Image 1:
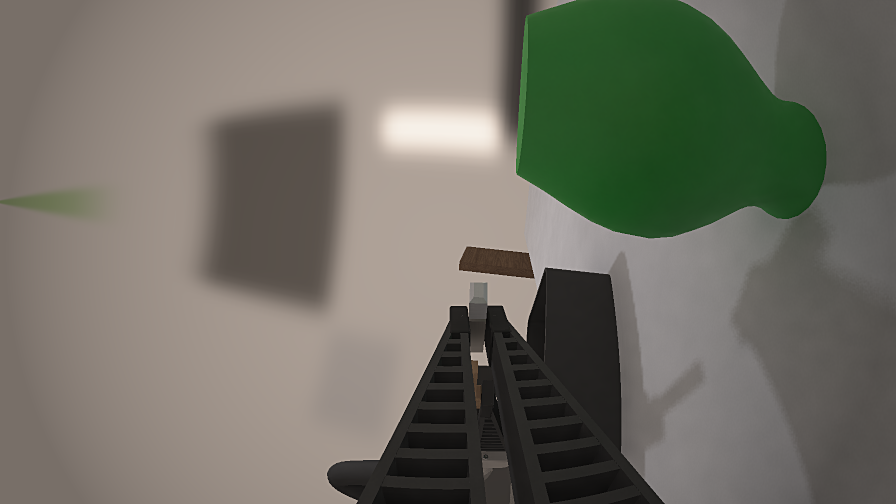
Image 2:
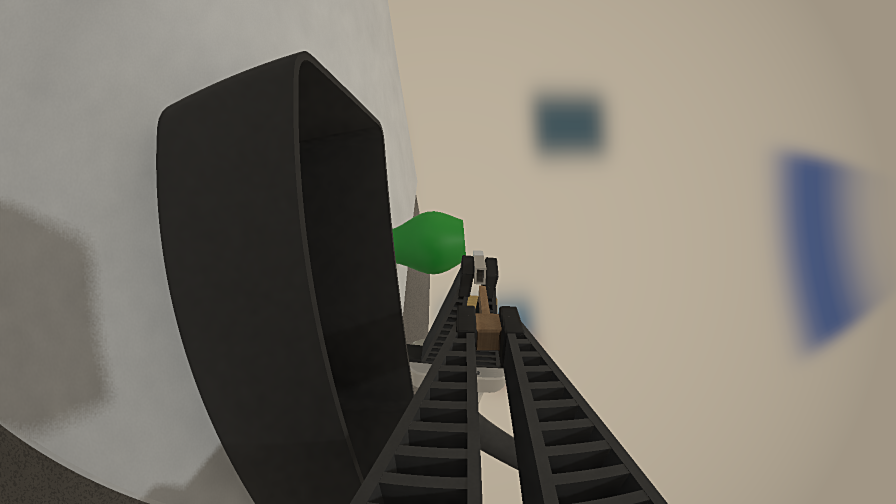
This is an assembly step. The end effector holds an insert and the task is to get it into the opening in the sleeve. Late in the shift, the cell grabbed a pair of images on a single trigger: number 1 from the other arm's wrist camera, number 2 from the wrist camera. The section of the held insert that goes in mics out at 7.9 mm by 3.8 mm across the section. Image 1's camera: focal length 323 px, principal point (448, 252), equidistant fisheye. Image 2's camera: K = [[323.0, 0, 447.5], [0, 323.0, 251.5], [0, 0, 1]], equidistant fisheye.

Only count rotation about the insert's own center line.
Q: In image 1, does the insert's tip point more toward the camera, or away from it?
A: Toward
